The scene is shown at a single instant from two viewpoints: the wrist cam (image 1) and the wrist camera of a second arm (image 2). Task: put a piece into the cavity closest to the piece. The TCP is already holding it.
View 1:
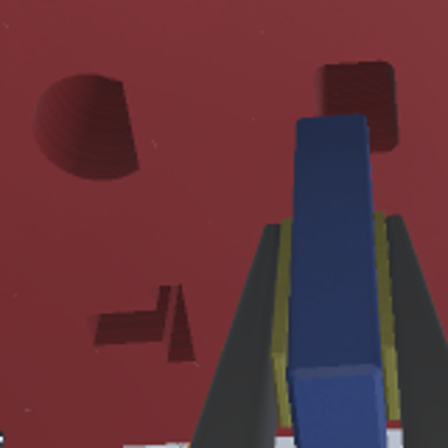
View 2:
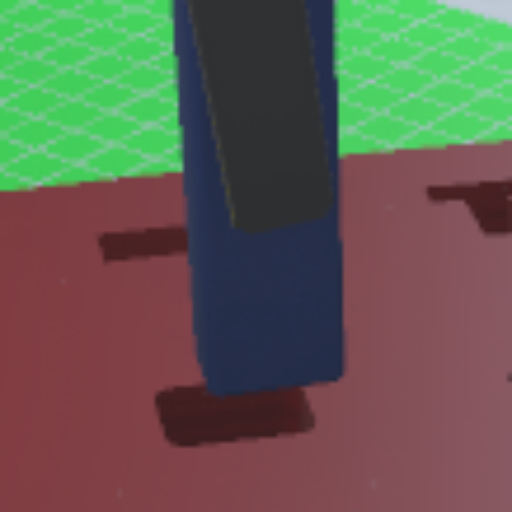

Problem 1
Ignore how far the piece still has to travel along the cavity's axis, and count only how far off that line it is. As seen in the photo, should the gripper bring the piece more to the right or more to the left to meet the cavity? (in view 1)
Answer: It should bring it more to the right.

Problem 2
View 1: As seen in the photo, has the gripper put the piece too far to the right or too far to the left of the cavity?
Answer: It has put it too far to the left.

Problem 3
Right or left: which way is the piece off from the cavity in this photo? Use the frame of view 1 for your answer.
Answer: It's off to the left.

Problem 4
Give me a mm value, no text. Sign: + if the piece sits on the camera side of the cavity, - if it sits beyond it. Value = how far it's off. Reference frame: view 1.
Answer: -4

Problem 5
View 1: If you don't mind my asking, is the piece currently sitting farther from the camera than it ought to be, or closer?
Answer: farther

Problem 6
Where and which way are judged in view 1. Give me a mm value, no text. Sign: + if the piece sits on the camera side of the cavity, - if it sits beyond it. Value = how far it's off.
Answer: -4
